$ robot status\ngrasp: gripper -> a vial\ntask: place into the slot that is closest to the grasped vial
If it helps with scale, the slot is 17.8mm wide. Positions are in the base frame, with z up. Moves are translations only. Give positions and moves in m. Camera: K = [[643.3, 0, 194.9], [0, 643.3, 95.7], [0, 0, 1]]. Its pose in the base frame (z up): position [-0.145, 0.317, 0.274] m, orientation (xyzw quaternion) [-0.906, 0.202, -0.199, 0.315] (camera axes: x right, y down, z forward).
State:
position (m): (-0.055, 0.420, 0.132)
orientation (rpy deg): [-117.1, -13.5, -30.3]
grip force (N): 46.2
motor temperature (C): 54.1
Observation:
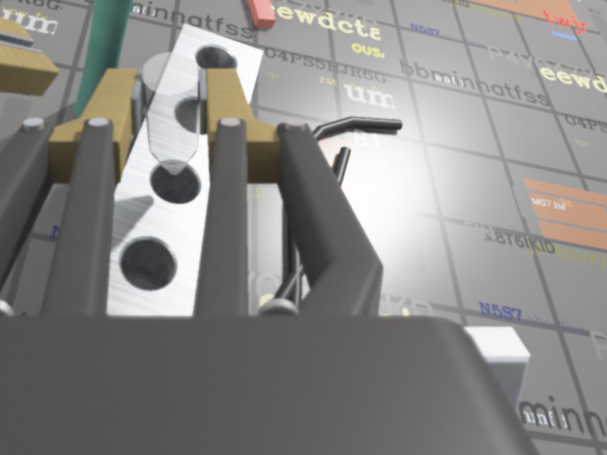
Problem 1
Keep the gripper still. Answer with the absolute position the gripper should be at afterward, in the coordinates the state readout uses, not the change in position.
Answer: (-0.055, 0.420, 0.132)
